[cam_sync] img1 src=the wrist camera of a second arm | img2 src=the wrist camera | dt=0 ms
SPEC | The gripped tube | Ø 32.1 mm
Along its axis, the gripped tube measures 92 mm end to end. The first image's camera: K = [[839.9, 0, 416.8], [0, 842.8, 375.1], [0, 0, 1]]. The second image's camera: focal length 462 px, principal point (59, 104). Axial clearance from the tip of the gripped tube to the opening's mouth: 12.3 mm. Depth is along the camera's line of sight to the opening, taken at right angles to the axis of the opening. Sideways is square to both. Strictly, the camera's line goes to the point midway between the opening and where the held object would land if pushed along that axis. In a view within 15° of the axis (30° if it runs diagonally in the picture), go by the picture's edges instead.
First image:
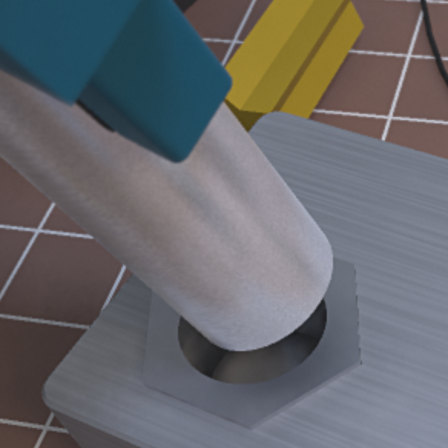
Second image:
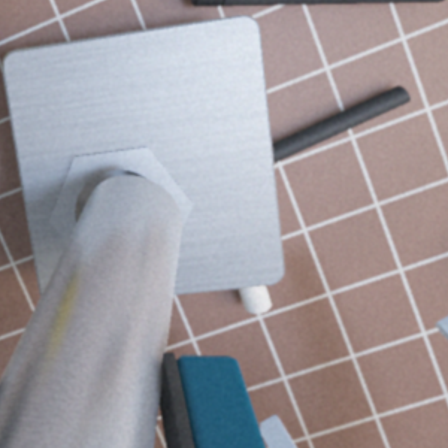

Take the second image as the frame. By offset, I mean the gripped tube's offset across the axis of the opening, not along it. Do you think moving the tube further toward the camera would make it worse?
Yes
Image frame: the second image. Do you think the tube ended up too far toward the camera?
Yes
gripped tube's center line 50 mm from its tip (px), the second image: (98, 333)
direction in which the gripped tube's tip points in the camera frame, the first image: [0.37, 0.46, 0.81]
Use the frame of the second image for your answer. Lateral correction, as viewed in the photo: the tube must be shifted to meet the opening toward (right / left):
Left
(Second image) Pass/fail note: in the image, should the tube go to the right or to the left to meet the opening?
To the left
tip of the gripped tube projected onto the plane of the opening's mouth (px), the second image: (130, 205)
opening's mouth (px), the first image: (252, 321)
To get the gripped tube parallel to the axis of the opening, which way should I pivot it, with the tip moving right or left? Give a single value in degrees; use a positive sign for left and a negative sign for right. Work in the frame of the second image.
16
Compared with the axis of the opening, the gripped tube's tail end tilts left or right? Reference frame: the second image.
left
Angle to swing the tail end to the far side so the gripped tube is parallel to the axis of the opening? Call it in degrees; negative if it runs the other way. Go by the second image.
-10
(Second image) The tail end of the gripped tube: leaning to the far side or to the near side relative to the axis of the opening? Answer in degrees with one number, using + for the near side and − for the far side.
-10
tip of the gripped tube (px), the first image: (262, 282)
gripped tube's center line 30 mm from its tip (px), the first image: (175, 188)
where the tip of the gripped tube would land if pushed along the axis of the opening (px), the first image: (274, 318)
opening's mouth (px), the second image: (119, 213)
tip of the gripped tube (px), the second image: (133, 217)
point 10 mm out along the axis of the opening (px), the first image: (242, 292)
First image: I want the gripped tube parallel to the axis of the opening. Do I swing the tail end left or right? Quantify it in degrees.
right, 19°
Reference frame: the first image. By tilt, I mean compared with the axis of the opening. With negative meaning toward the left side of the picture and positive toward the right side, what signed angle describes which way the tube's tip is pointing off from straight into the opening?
+19°
